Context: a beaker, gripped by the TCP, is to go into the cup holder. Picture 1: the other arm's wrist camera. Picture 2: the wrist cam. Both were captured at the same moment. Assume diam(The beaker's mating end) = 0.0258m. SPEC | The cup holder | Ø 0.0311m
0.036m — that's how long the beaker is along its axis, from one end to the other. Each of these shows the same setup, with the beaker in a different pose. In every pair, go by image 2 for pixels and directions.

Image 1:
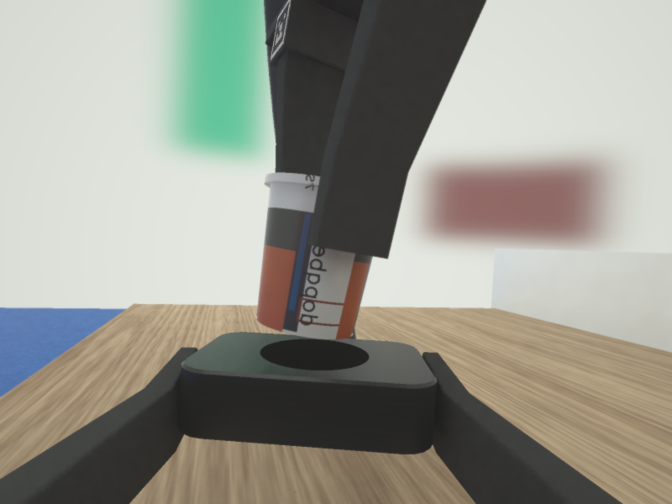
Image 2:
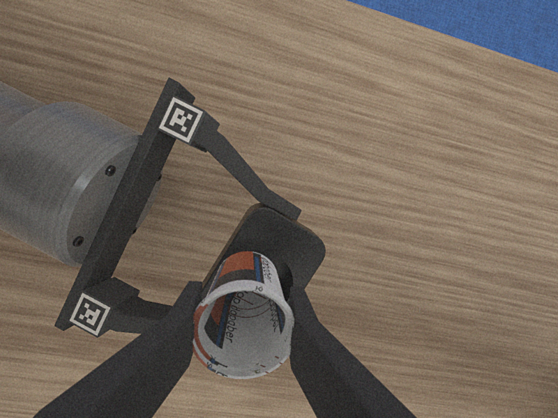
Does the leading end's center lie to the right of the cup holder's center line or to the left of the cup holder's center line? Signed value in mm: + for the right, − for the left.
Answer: -5.1

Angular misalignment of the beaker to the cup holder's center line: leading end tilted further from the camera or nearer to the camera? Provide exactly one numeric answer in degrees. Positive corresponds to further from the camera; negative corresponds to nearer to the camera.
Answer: -5.8

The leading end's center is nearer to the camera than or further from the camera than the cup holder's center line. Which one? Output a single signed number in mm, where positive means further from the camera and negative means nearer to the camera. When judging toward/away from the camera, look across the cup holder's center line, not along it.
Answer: -6.9

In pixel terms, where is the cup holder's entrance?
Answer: [259, 284]

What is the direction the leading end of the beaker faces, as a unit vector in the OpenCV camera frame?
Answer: [-0.06, -0.27, 0.96]

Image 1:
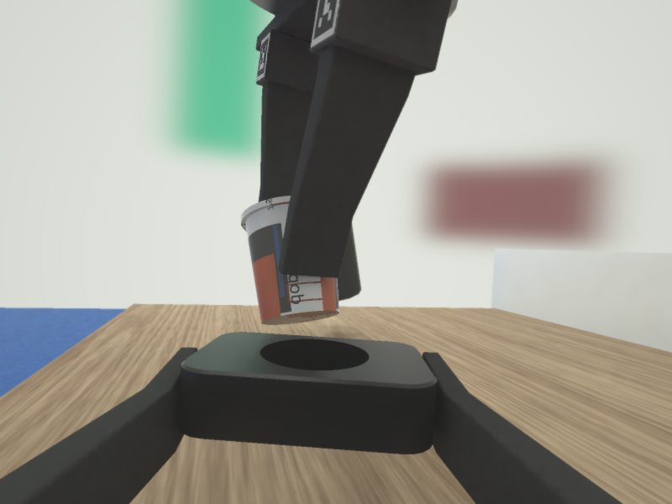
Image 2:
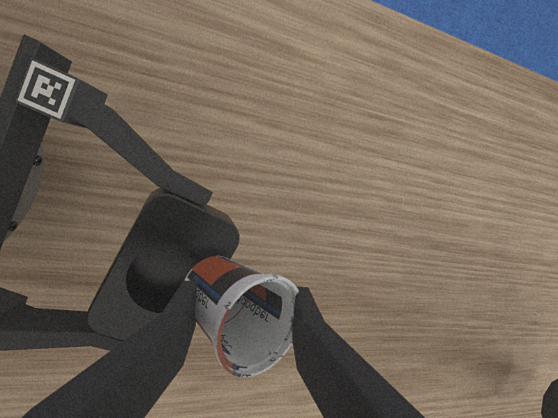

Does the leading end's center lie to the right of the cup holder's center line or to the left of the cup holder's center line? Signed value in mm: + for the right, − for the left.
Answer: 17.3

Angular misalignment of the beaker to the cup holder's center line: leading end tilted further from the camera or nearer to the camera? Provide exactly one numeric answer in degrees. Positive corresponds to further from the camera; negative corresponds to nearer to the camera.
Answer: 1.4

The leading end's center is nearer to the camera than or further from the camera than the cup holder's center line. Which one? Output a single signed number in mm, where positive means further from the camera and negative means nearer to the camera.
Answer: 3.0

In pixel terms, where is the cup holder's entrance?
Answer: [167, 279]

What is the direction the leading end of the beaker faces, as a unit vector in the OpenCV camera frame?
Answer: [-0.62, -0.17, 0.77]

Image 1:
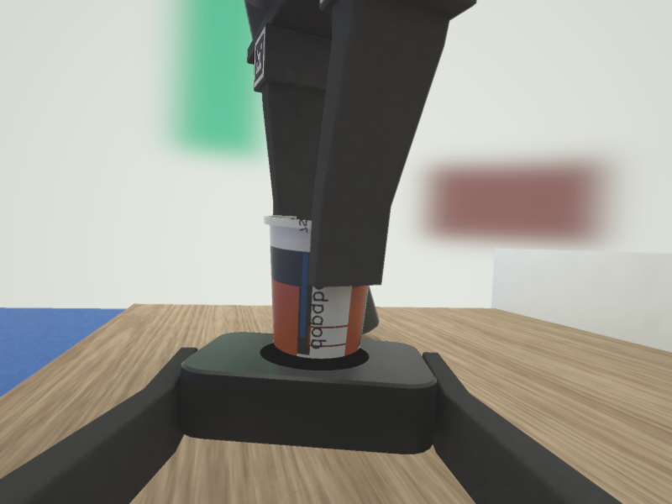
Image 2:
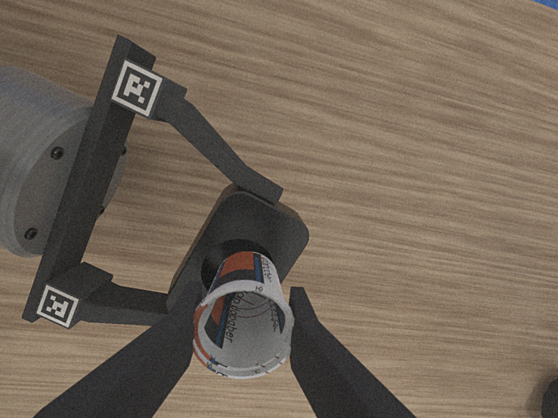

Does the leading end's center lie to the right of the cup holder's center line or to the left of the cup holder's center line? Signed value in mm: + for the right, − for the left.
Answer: 3.6

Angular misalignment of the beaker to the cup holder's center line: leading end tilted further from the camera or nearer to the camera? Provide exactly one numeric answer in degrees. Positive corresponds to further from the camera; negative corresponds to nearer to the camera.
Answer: 3.0

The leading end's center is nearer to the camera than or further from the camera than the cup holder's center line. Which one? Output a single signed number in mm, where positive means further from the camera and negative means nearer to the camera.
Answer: 2.6

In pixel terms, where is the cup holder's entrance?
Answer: [238, 272]

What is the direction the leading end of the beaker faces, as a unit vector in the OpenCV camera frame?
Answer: [-0.06, -0.27, 0.96]

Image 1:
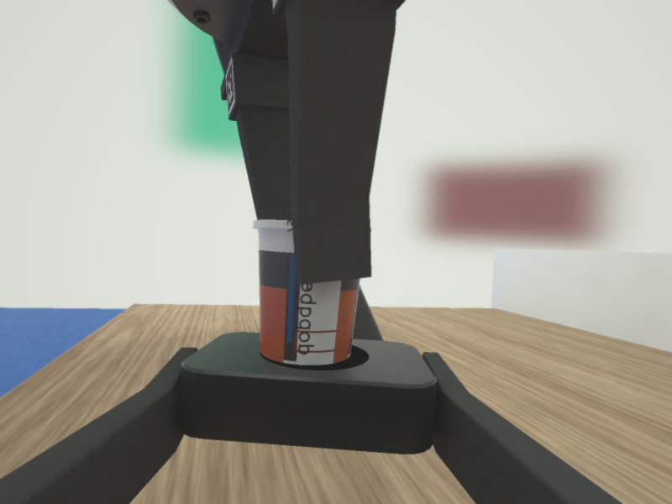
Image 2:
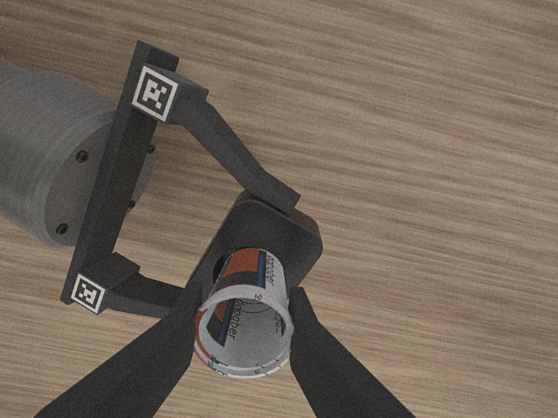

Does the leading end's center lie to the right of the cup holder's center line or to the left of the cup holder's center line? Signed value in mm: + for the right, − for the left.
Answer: 1.5

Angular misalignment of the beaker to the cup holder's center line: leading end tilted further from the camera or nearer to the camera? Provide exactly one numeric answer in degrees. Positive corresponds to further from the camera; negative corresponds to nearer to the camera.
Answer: 0.0

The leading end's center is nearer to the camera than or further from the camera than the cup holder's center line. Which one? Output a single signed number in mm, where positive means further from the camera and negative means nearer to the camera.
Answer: -2.4

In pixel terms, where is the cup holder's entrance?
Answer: [249, 278]

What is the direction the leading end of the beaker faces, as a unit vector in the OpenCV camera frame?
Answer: [0.02, -0.36, 0.93]

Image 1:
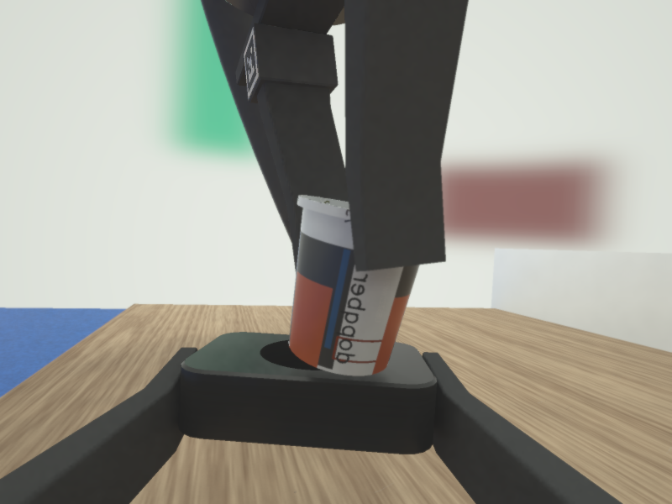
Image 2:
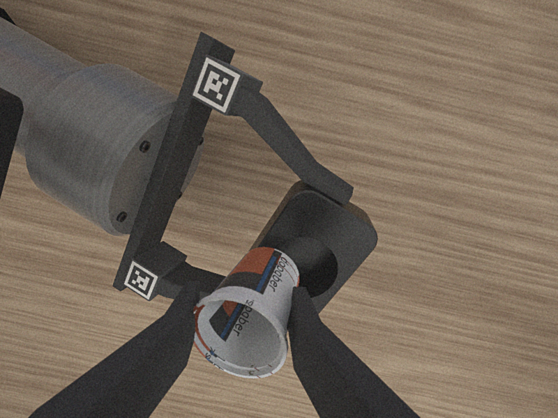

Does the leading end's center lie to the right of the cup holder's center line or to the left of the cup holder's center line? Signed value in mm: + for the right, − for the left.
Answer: -13.5

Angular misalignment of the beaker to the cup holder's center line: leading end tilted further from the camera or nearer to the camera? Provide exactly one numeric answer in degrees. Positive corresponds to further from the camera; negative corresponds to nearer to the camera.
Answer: -3.2

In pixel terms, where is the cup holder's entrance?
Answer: [301, 269]

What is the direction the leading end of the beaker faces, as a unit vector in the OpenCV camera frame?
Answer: [0.27, -0.40, 0.88]

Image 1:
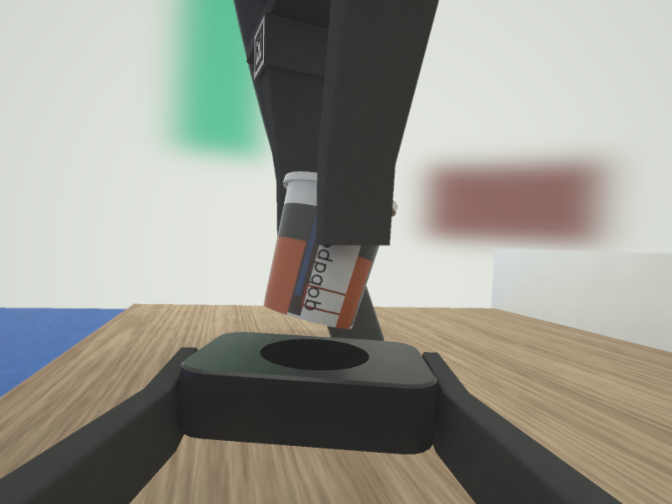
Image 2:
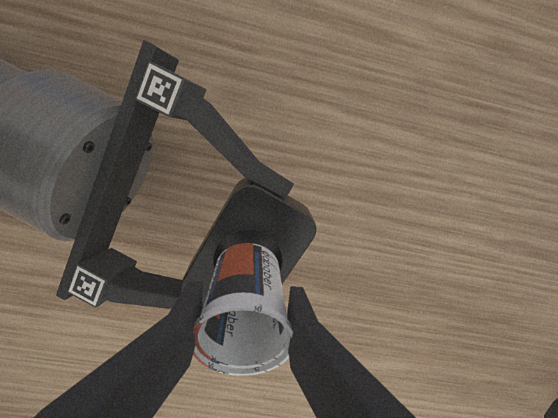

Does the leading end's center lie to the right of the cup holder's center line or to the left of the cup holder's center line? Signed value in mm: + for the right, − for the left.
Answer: 0.1

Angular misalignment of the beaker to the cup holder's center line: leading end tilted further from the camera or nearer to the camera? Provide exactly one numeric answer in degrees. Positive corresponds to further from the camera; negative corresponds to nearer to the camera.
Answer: -13.0

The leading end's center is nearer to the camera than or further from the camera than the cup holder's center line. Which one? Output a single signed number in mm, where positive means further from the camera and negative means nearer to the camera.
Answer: -2.8

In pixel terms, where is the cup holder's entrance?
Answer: [248, 261]

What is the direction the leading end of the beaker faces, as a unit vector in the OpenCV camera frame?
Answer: [-0.04, -0.52, 0.86]
